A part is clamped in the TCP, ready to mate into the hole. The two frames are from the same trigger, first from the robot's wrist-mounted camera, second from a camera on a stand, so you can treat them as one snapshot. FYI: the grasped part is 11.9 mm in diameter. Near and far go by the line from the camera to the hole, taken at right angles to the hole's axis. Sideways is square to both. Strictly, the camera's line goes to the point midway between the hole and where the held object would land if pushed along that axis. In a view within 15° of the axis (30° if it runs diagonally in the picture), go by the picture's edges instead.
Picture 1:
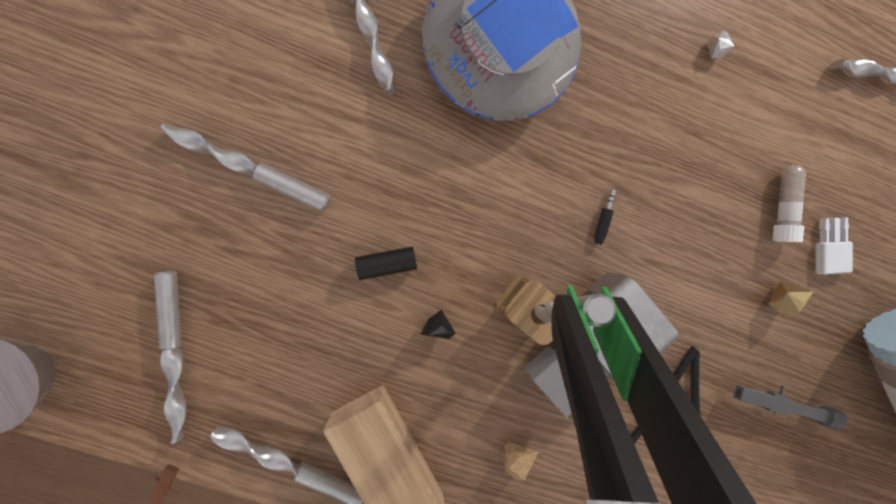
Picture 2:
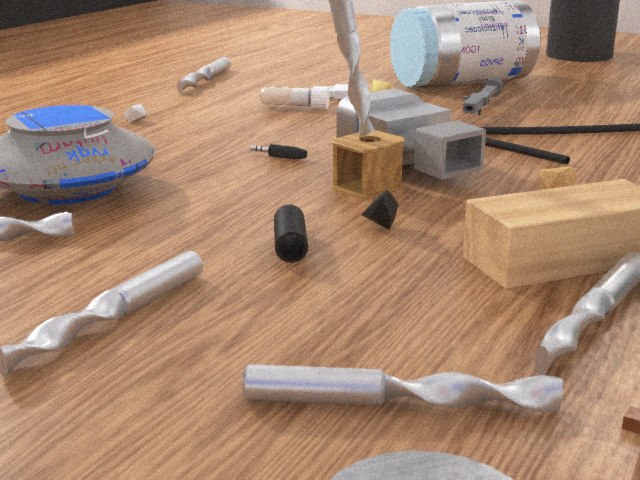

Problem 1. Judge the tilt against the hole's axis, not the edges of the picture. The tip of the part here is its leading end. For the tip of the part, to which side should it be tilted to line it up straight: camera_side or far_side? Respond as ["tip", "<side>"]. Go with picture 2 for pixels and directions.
["tip", "camera_side"]

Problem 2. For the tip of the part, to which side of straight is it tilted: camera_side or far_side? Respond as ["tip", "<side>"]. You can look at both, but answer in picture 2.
["tip", "far_side"]

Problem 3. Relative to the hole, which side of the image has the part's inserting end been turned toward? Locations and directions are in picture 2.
Right

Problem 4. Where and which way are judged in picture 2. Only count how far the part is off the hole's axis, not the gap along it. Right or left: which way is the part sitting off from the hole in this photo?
left

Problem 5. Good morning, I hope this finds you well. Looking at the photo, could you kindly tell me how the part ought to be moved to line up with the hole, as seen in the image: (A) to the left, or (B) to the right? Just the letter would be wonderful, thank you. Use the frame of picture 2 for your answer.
B

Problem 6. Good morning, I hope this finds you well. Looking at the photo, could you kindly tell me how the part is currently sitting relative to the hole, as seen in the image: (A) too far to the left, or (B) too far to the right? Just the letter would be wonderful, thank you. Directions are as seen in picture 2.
A
